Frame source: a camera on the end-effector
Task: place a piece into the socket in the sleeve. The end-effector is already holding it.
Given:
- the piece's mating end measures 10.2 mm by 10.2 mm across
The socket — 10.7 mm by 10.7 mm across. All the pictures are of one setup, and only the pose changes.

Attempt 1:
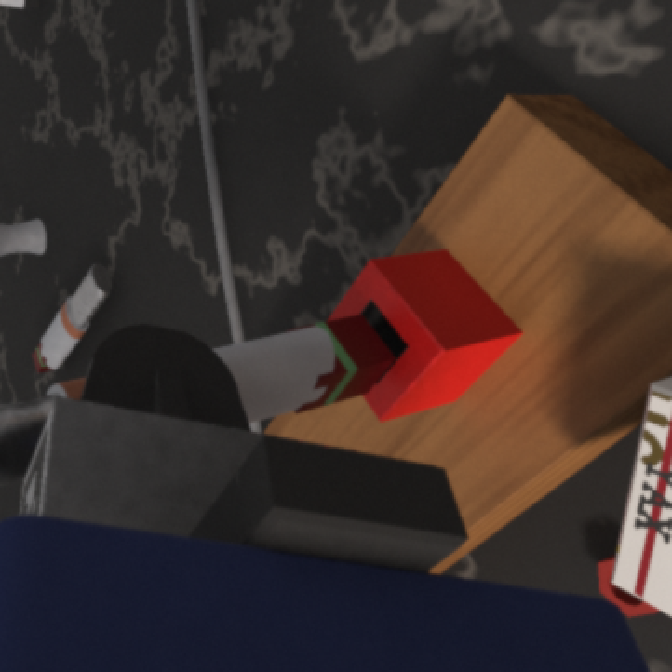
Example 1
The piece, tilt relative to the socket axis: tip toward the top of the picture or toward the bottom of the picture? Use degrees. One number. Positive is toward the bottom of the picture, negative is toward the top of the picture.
-1
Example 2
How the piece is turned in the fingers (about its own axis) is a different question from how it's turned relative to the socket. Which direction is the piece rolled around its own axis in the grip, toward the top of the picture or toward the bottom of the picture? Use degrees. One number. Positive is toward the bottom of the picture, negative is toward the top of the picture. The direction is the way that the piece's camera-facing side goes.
0
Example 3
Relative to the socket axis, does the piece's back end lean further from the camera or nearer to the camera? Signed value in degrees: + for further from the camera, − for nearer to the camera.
3

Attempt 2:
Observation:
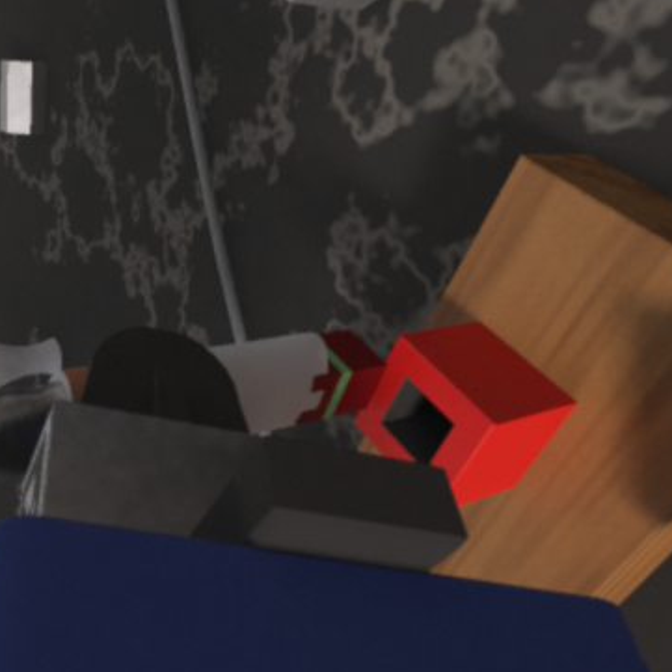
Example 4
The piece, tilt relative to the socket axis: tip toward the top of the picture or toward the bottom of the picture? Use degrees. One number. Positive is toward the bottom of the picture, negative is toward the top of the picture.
0
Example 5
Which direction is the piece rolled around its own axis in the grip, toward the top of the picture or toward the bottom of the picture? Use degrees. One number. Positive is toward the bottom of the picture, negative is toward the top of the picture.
-13
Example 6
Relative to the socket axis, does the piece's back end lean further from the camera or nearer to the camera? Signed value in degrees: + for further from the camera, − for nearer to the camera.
-1

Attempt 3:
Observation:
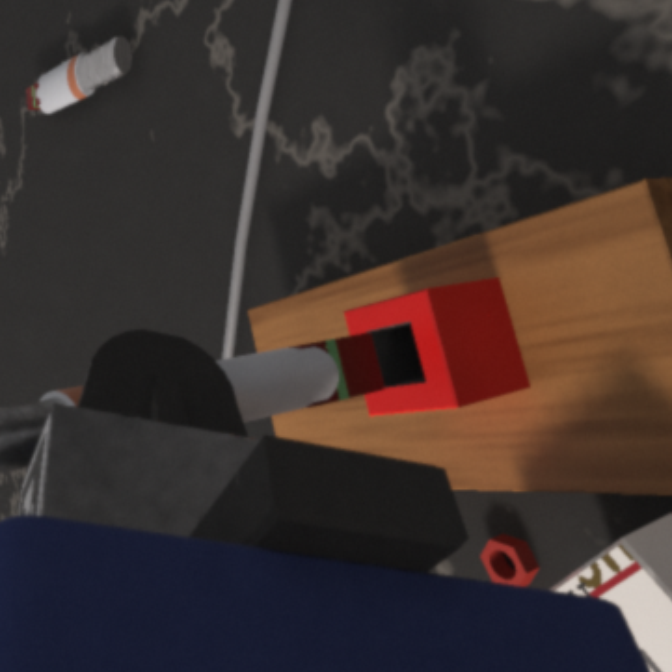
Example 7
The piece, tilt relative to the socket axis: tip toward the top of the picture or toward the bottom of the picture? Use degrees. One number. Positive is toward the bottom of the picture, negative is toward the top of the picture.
0
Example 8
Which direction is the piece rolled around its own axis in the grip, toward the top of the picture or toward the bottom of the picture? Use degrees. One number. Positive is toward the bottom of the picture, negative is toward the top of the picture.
30
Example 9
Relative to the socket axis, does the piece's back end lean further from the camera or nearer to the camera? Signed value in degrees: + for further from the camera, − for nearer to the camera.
0

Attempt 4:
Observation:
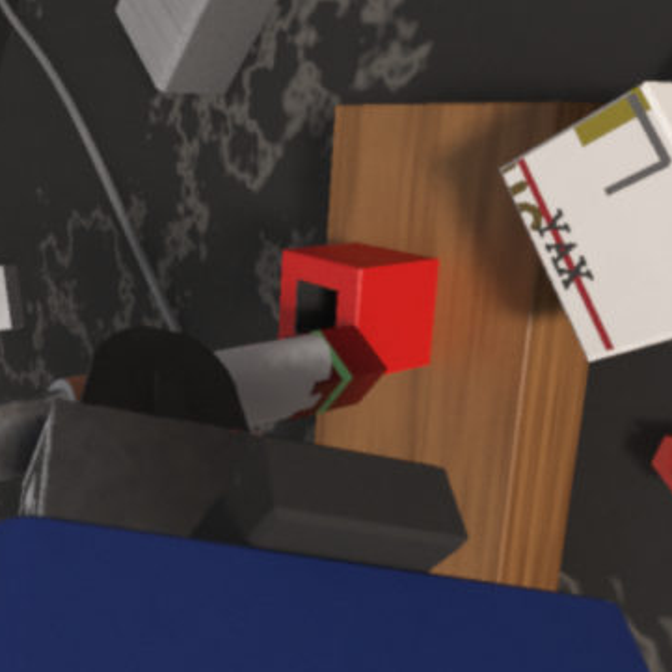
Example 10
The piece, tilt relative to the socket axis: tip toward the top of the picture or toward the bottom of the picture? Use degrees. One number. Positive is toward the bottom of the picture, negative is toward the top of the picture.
0
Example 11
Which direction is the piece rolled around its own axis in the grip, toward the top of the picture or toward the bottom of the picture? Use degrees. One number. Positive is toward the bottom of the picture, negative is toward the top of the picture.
0
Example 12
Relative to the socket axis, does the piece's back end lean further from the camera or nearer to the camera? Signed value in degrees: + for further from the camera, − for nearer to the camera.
0

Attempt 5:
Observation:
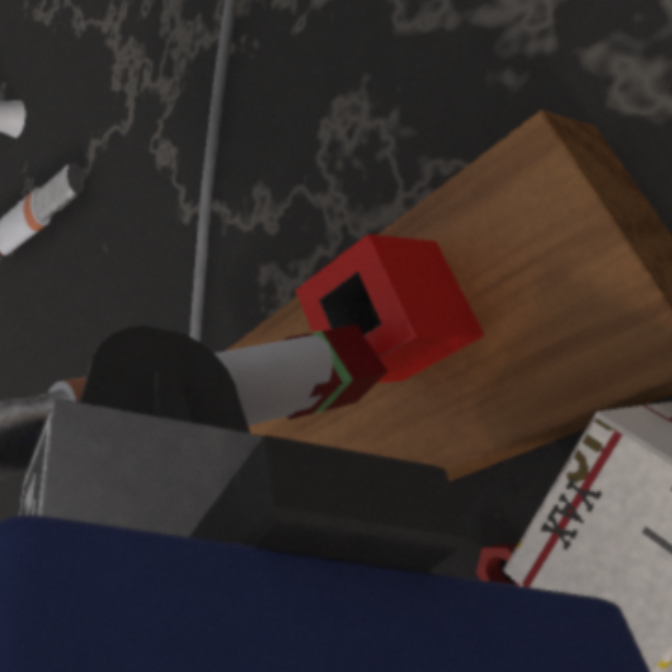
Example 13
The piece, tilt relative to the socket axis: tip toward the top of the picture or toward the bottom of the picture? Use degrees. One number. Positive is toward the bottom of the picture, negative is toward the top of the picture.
-7
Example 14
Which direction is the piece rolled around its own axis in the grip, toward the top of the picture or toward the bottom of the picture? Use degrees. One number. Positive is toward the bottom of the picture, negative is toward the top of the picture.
4
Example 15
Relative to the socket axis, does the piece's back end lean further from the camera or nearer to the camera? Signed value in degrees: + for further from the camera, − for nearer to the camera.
4

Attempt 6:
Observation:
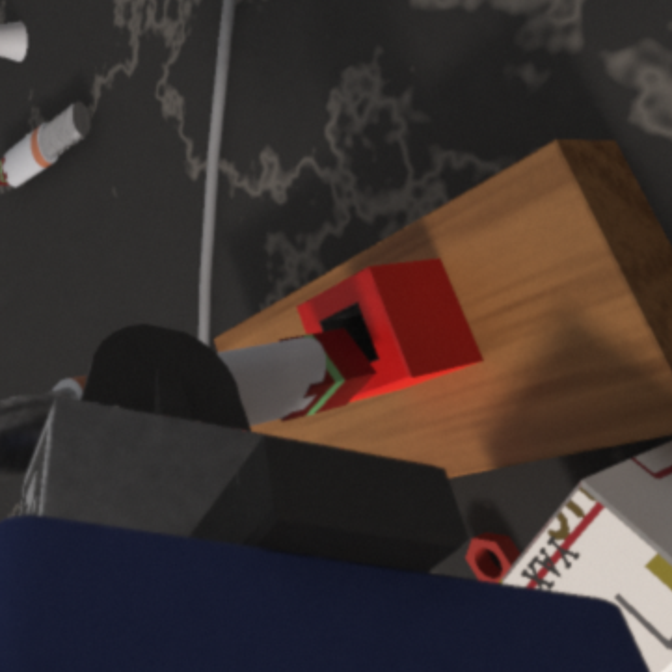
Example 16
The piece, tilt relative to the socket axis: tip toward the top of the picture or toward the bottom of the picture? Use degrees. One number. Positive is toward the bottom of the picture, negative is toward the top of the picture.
0
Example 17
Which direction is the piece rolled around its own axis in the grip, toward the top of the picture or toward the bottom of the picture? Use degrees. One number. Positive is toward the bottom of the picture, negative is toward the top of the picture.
1
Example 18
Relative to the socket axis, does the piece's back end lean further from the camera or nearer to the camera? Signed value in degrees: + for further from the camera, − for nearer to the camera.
-2

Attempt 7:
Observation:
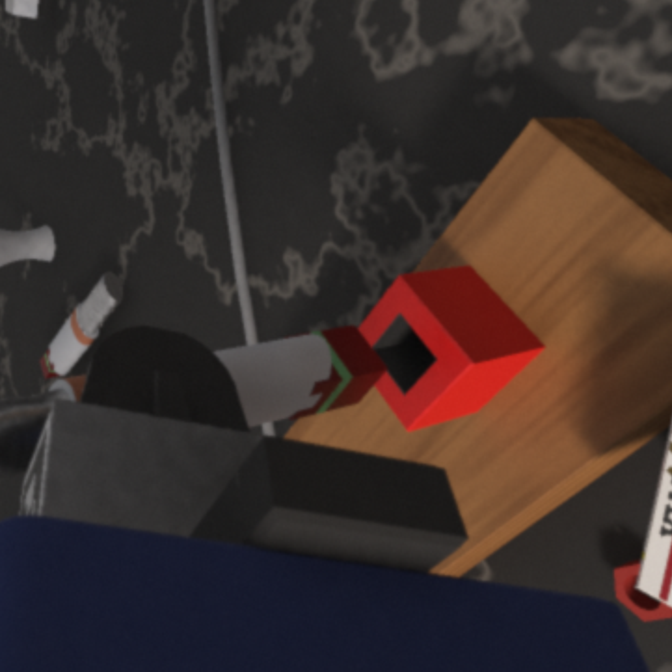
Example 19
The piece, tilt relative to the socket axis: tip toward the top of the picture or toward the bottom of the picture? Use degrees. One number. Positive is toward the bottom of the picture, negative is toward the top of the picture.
0
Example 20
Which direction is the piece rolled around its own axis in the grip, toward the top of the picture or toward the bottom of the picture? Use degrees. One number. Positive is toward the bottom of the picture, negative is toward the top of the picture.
0
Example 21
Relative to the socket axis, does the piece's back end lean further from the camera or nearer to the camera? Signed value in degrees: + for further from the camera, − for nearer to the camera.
0

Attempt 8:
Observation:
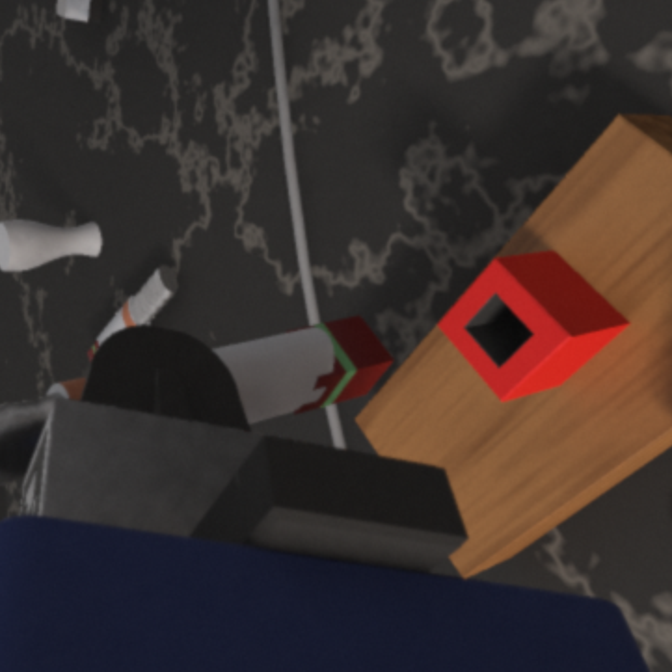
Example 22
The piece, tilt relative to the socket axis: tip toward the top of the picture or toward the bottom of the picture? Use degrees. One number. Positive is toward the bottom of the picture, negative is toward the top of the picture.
-2
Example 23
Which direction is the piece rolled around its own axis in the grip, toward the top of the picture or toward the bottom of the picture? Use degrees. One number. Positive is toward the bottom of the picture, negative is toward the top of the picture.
0
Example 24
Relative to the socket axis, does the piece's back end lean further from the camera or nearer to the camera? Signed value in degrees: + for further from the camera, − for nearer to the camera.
3
